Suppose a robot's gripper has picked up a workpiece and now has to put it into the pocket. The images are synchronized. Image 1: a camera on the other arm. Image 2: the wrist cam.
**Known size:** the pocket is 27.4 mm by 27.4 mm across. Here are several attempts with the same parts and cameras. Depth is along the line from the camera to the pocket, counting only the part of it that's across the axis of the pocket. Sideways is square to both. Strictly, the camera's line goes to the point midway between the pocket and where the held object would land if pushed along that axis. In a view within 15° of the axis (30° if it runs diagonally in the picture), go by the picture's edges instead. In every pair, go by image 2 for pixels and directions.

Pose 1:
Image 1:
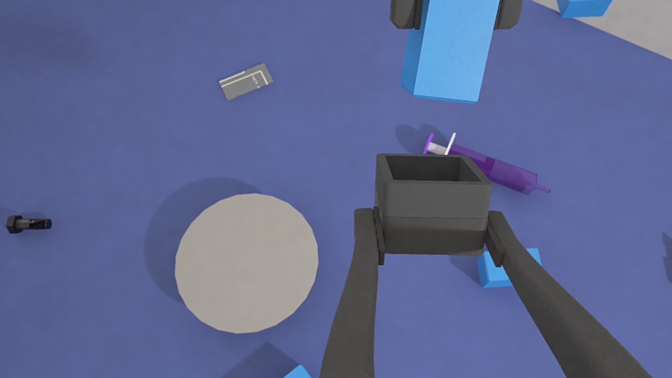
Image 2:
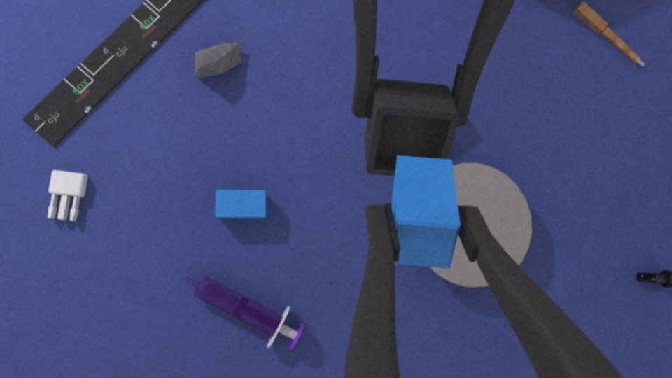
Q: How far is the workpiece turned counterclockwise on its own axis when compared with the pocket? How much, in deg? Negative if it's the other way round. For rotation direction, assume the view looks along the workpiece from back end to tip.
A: 4.7
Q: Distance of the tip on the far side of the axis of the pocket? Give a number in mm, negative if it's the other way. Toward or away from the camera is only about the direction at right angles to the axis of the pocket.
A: -2
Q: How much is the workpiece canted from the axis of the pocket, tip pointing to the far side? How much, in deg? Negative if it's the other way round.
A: 2.2
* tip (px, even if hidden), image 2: [420, 177]
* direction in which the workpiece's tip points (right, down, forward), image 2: [0.10, -0.62, 0.78]

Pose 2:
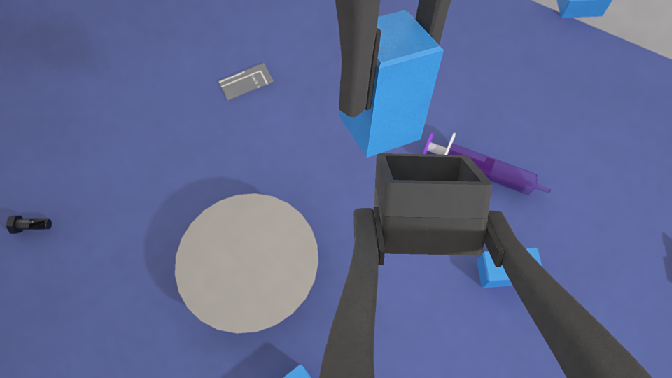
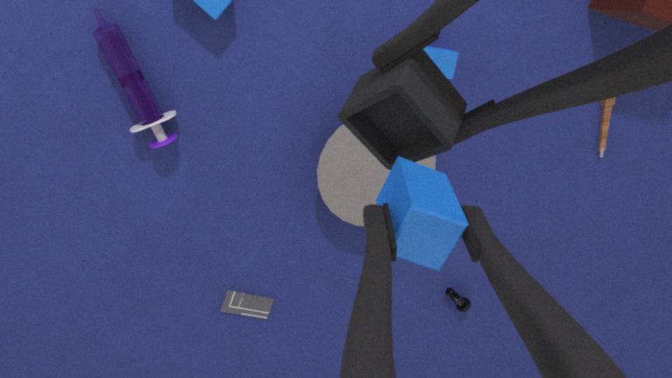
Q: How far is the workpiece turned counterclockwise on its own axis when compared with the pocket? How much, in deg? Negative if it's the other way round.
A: 26.3
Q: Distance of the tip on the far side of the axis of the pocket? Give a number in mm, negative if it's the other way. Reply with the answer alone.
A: 11
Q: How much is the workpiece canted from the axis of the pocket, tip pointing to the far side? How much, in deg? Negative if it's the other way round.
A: 28.9
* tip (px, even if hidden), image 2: [410, 185]
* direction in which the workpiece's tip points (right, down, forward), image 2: [-0.02, -0.48, 0.88]

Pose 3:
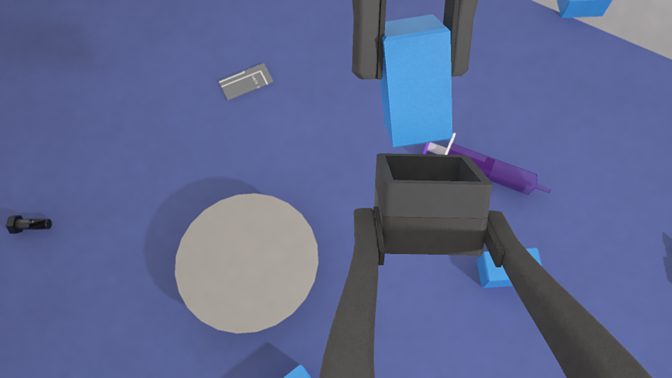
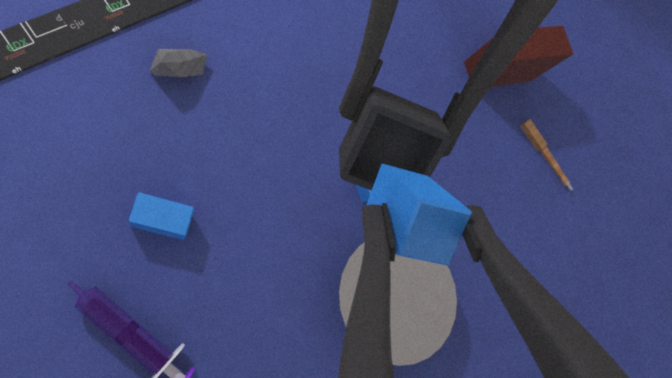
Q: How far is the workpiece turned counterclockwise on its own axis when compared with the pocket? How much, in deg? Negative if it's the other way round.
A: 3.1
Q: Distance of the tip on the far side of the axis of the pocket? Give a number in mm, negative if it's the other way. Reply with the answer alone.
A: 10
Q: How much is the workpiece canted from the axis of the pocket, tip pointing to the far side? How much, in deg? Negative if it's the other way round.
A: 3.4
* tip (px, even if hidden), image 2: [395, 192]
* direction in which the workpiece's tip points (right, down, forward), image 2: [-0.24, -0.35, 0.91]

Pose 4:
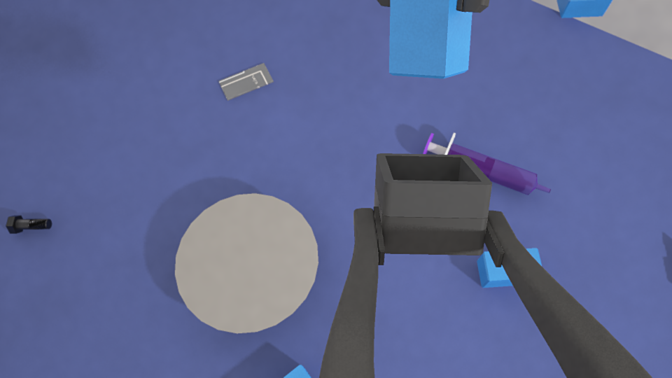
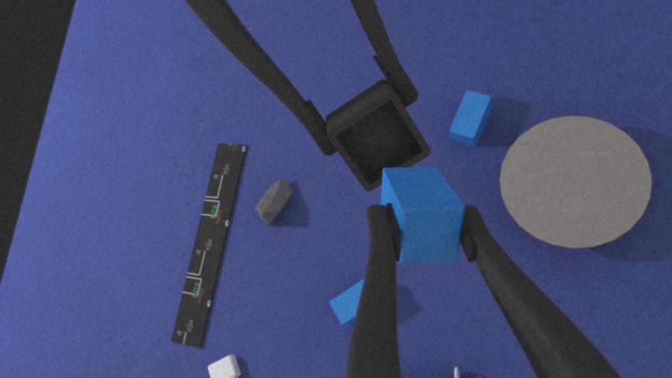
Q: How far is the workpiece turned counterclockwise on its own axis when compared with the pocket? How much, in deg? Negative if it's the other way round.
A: -34.6
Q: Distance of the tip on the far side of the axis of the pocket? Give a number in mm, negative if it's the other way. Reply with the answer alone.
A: 11
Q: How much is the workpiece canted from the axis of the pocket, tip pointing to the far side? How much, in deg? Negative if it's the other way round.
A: 0.5
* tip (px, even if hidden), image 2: [406, 190]
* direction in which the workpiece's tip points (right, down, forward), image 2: [-0.08, -0.39, 0.92]
